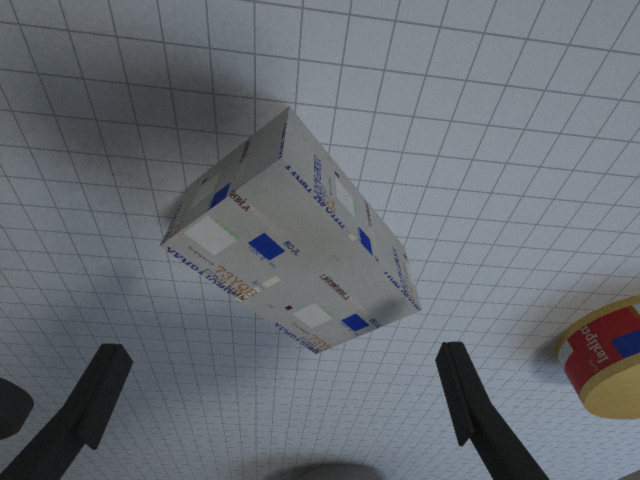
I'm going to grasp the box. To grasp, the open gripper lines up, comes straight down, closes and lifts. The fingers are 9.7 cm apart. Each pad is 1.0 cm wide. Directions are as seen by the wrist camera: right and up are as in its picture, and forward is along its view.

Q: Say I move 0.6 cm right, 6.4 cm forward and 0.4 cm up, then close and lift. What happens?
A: It slips out as the fingers close.
